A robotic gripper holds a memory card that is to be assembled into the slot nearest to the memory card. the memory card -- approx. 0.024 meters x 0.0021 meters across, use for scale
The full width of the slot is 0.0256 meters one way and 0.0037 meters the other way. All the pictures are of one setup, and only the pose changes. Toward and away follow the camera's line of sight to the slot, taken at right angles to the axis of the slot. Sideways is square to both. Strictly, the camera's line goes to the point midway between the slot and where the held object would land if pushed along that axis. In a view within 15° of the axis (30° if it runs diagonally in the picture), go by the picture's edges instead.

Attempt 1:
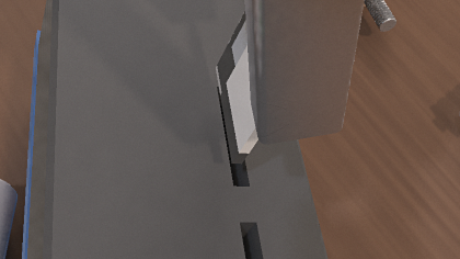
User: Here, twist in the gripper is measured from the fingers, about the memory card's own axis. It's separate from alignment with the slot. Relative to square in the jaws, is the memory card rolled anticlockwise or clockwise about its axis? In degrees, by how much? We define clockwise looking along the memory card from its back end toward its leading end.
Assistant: 0°

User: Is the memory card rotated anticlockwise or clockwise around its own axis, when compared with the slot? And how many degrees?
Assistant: 0°

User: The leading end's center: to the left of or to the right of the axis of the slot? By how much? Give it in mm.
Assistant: left, 3.2 mm

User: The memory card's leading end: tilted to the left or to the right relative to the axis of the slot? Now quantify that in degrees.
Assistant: 0°

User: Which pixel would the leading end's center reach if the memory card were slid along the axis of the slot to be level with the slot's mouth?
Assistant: [216, 133]

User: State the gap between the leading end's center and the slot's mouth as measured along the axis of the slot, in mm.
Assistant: 7.6 mm

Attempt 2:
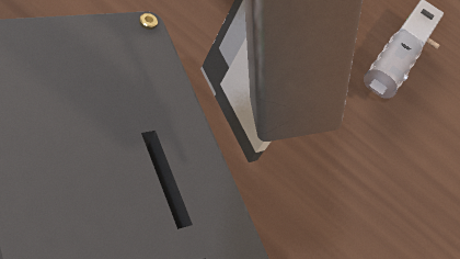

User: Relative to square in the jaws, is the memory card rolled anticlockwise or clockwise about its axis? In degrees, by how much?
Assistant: anticlockwise, 18°

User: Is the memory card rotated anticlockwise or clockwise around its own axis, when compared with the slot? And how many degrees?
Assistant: anticlockwise, 3°

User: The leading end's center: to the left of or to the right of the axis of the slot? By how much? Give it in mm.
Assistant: right, 4.9 mm

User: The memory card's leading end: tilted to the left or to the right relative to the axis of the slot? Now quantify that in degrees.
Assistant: 0°

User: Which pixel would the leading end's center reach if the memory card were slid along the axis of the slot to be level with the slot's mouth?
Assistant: [192, 173]

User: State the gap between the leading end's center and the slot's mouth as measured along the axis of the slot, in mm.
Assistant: 25.3 mm

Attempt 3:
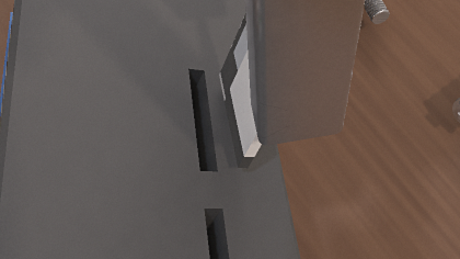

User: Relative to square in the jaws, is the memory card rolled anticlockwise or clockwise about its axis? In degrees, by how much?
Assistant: 0°

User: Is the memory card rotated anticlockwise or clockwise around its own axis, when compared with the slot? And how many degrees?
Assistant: anticlockwise, 1°

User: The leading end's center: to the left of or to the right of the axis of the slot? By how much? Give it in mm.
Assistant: right, 5.6 mm

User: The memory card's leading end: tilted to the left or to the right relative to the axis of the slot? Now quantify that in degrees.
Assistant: right, 3°

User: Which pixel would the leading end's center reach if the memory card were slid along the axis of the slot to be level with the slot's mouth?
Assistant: [227, 127]

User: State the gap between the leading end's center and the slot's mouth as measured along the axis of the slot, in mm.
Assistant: 3.0 mm

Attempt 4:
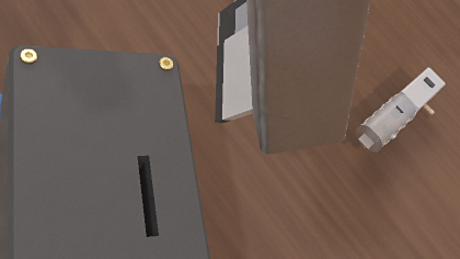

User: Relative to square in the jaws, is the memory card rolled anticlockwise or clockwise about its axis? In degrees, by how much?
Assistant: 0°

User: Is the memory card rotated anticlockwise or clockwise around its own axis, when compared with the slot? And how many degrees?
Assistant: clockwise, 4°

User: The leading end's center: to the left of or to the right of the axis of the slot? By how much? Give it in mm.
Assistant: left, 2.2 mm

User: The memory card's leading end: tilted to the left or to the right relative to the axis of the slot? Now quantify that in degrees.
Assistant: left, 5°

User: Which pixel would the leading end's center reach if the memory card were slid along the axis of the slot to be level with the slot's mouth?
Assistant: [140, 191]

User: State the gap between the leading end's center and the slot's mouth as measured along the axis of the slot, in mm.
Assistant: 68.4 mm

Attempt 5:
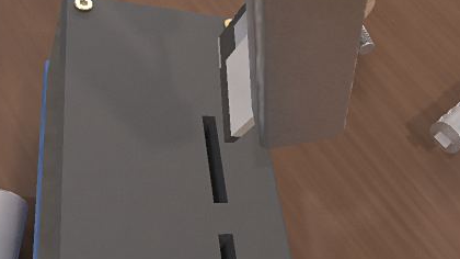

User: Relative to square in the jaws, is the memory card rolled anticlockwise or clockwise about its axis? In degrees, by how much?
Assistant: 0°

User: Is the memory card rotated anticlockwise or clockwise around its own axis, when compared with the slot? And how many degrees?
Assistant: 0°

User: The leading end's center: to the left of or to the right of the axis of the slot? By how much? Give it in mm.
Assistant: left, 5.9 mm

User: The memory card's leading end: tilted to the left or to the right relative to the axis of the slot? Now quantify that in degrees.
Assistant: left, 7°

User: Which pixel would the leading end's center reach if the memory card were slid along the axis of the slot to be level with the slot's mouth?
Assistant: [184, 162]

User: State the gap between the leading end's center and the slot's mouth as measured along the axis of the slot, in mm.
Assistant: 30.5 mm

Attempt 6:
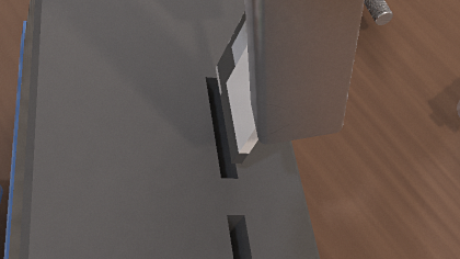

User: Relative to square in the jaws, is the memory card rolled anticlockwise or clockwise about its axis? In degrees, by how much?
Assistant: 0°

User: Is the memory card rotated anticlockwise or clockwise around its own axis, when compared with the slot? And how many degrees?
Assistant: 0°

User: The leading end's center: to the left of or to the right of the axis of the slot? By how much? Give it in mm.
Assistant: 0.0 mm

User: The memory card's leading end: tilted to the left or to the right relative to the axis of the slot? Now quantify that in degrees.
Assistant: 0°

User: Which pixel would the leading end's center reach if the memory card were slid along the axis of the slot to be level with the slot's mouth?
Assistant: [220, 125]

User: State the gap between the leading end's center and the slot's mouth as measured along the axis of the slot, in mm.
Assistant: 4.3 mm
